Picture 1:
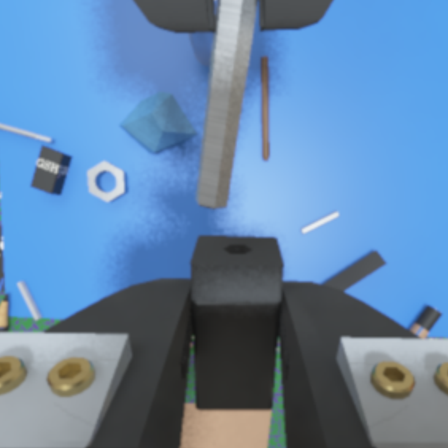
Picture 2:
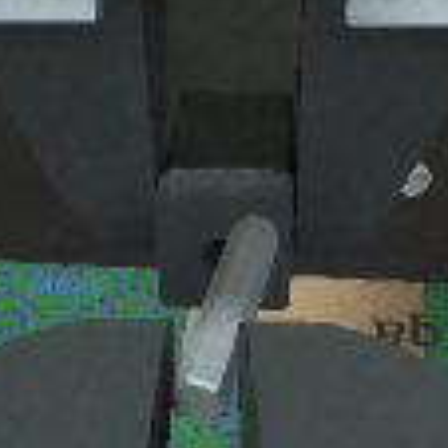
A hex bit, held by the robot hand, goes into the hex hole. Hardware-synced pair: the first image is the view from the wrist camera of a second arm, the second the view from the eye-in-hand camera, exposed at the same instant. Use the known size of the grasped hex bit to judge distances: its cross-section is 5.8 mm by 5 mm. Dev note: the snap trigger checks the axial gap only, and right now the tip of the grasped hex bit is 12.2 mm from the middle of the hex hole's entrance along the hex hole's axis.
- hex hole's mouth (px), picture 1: (237, 249)
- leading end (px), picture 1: (211, 204)
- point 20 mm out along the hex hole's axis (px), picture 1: (239, 150)
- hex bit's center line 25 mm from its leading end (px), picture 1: (232, 34)
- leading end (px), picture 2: (256, 233)
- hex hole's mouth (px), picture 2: (223, 257)
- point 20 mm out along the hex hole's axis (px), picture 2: (213, 345)
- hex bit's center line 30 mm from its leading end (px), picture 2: (202, 385)
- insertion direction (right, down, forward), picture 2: [0.05, -0.59, 0.81]
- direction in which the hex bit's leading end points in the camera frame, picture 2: [0.19, -0.56, 0.81]
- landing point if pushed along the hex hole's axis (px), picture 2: (259, 185)
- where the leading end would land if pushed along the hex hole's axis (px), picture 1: (211, 269)
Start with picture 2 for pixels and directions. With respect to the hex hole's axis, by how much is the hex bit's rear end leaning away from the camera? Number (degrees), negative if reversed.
-1
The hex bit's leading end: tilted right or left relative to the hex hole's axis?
right
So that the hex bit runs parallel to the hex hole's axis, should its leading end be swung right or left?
left
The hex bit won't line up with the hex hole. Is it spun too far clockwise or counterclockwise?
It's spun 15° too far clockwise.
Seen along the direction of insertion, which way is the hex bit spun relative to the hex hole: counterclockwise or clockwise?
It's spun clockwise.
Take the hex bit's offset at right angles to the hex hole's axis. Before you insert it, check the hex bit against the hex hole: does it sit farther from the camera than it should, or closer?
Closer
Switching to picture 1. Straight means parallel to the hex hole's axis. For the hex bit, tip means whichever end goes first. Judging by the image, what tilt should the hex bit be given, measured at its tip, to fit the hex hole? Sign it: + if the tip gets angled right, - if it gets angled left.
8°
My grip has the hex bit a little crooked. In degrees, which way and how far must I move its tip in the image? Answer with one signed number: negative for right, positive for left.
-8°
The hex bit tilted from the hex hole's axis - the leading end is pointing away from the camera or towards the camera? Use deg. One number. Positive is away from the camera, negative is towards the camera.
2
